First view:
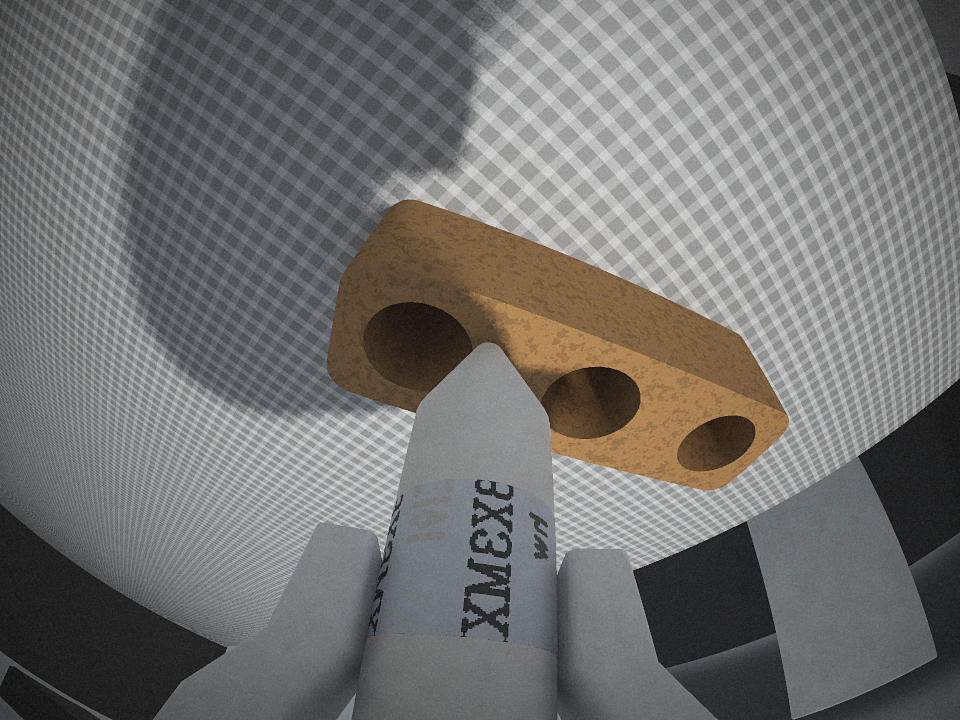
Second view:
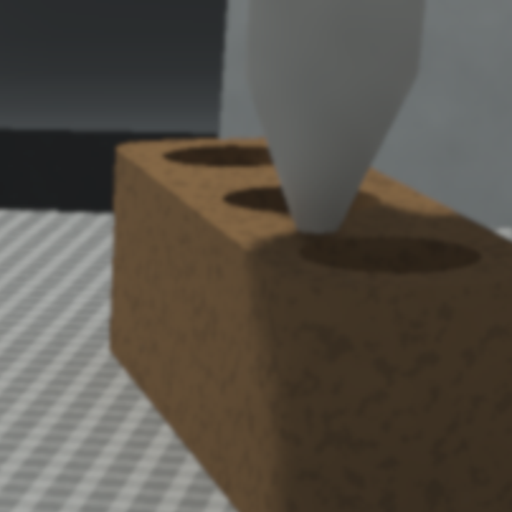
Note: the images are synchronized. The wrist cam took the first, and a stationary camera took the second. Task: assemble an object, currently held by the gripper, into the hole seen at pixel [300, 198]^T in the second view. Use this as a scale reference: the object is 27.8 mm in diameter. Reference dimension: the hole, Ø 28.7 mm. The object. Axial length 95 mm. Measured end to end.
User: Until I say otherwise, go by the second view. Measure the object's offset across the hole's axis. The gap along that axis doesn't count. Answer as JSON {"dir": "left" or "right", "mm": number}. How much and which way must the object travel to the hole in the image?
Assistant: {"dir": "left", "mm": 3.2}

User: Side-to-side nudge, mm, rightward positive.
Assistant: -3.2 mm

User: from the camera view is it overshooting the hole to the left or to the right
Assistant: to the right

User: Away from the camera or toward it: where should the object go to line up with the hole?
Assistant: Away from it

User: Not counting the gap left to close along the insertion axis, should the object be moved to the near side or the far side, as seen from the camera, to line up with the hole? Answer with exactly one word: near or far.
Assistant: far

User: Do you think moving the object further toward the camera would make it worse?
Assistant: Yes
